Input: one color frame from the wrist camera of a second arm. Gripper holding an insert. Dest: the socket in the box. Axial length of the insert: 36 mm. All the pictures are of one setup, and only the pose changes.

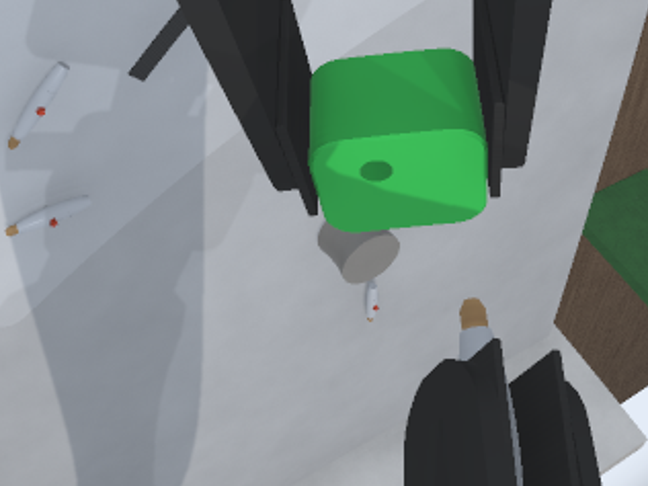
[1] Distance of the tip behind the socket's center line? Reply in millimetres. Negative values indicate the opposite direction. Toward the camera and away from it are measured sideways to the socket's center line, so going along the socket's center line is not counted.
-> 18.9
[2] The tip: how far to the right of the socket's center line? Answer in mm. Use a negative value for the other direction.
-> 11.5
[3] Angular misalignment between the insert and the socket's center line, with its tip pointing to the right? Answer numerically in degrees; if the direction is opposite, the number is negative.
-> -2

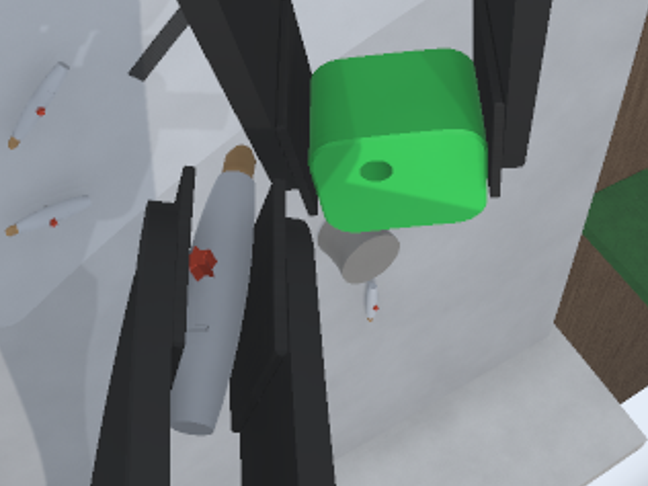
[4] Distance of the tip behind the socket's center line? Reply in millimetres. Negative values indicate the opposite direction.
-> -6.1
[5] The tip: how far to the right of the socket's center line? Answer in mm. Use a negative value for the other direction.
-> -17.0
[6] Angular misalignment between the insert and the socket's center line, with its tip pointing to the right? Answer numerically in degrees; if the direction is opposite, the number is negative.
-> 6

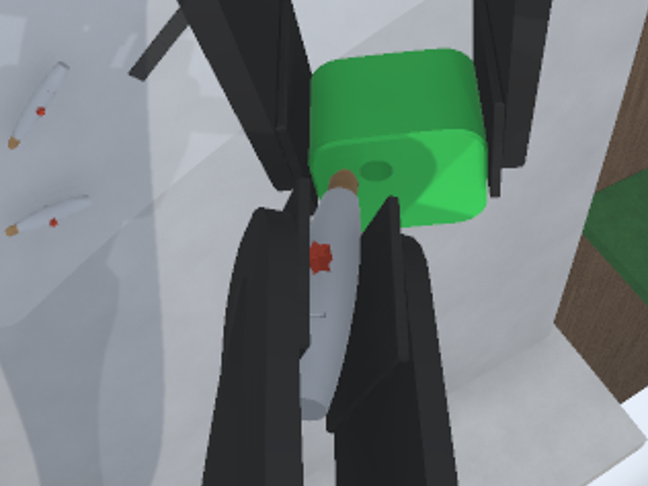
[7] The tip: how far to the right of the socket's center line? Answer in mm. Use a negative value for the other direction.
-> -4.1
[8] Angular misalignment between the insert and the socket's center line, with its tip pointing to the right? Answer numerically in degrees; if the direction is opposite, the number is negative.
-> 8

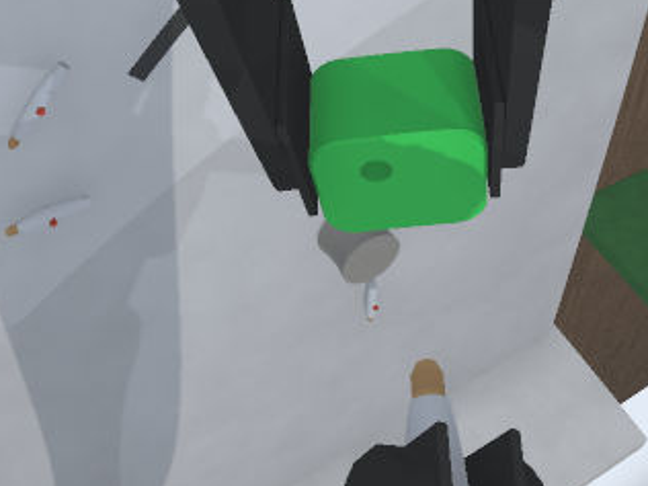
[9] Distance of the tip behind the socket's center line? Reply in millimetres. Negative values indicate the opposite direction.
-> 2.2
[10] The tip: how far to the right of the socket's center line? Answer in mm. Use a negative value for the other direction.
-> 4.6
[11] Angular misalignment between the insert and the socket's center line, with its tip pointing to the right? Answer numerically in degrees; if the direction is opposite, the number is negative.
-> 0

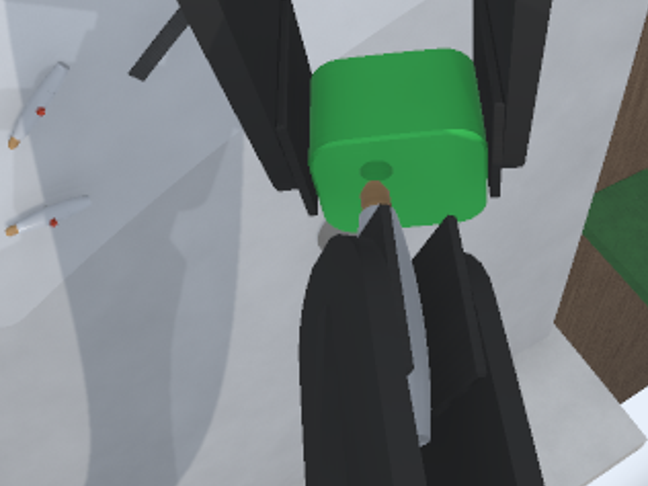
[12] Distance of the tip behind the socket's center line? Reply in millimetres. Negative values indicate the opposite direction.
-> 1.0
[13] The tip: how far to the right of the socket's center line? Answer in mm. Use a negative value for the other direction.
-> -0.4
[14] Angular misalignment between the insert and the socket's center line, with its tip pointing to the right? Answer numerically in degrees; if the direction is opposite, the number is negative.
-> -4

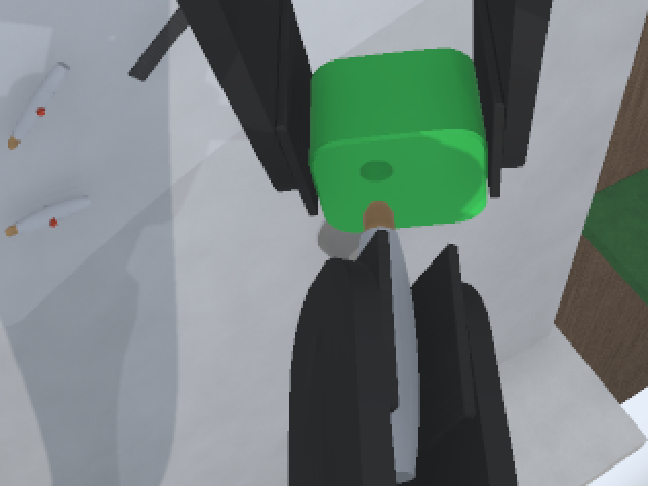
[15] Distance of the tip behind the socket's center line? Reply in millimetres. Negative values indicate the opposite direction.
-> 0.0
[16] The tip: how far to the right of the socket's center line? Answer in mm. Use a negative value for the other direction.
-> 0.0
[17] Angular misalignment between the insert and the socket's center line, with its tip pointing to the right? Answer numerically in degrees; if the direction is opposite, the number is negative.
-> 0

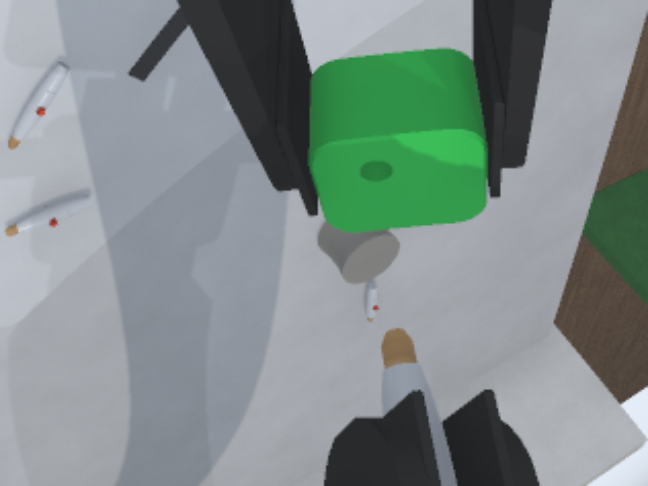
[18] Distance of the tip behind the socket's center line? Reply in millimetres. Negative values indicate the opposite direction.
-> 1.9
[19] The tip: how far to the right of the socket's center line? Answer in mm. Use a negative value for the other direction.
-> 1.2
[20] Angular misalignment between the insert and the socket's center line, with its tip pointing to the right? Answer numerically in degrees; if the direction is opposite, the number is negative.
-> -6

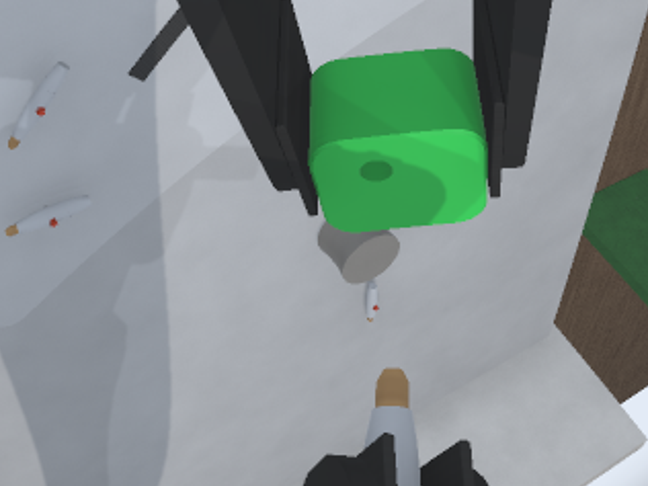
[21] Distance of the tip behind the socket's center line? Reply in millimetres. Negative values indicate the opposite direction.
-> 2.1
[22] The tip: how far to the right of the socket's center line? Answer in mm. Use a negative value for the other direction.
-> 0.7
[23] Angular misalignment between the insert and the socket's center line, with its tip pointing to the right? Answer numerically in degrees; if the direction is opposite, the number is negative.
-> 5
